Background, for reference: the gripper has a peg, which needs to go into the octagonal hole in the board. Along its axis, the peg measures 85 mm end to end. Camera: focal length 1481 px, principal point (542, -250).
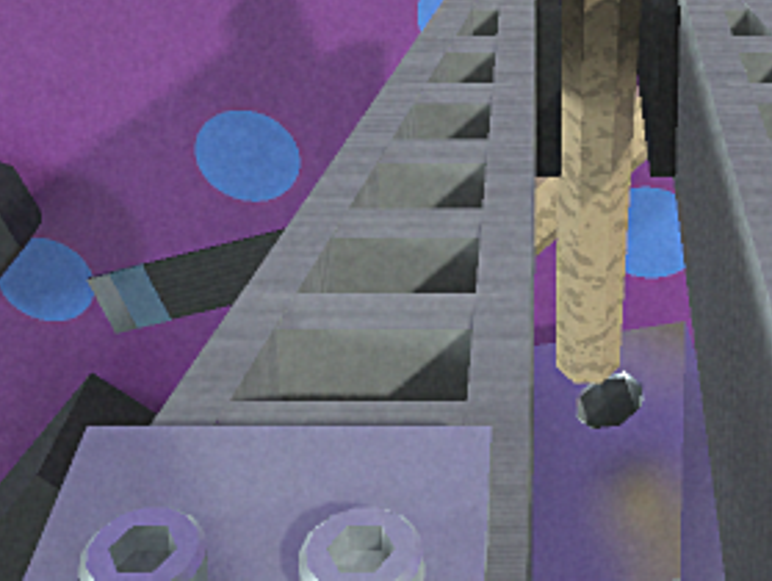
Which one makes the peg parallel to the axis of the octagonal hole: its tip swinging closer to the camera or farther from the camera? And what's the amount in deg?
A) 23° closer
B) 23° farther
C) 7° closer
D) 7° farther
A
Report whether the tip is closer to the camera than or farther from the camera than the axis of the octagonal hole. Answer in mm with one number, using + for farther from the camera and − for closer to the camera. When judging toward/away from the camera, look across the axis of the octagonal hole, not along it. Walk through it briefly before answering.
Tip at (587, 355), octagonal hole at (609, 400)
Gap along the axis ≈ 9.1 mm
Pushed straight in, it lands at (607, 413)
Its miss has a component of 11.2 px closer to the camera
Scale that way ≈ 5.67 px/mm
Offset = 11.2 / 5.67 = 2.0 mm
Final answer: -2.0
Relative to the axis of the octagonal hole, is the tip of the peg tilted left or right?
left
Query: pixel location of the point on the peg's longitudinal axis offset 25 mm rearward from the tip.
(591, 236)
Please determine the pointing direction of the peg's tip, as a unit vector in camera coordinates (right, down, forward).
[0.00, 0.79, 0.61]
